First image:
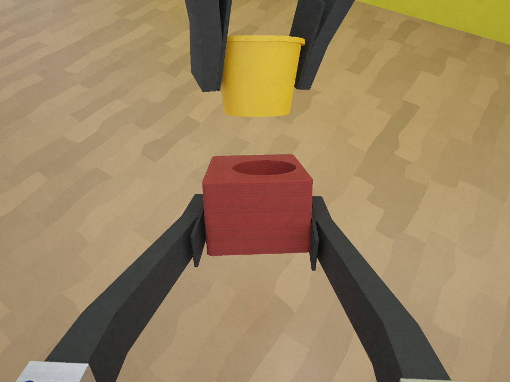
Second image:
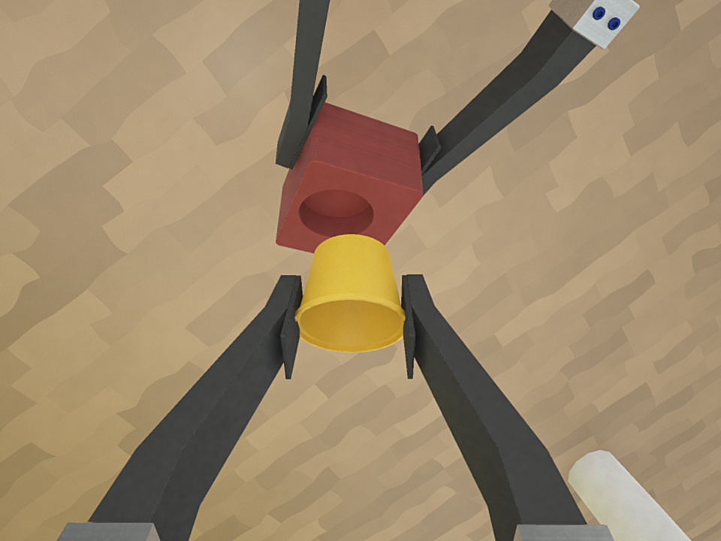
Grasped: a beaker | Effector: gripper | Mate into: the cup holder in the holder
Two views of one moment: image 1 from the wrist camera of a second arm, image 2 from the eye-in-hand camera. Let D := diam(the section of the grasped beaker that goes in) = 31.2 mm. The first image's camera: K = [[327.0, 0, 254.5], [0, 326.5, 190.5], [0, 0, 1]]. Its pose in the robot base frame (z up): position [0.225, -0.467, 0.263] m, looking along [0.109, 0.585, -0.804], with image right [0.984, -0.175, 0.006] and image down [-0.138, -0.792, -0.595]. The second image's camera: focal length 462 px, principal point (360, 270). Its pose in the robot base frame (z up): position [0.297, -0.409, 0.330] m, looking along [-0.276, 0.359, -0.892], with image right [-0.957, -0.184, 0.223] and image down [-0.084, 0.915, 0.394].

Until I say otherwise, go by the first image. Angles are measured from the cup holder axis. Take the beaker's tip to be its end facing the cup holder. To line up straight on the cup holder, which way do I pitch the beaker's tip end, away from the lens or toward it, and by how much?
Toward the lens, 2°

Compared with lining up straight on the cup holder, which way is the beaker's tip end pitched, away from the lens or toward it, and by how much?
Away from the lens, 2°

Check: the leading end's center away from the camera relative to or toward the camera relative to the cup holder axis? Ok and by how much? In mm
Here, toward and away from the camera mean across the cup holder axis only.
10.8 mm toward

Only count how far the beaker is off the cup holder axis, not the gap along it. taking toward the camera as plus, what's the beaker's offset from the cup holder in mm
+10.8 mm
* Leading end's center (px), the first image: (257, 112)
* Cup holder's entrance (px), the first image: (264, 167)
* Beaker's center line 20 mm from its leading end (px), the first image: (257, 68)
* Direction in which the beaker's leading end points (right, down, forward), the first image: [0.00, 0.94, 0.34]
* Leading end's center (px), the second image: (351, 258)
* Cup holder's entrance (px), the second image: (336, 215)
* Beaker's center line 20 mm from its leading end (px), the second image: (351, 300)
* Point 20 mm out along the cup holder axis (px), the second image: (334, 250)
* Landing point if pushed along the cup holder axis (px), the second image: (352, 203)
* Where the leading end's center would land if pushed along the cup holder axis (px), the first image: (257, 172)

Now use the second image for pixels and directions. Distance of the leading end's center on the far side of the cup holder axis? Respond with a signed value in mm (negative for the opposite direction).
-8.6

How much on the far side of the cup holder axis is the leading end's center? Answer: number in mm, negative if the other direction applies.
-8.6

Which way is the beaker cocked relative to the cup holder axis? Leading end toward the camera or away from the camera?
Away

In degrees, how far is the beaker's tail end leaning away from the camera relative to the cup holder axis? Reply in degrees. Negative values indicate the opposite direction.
-2
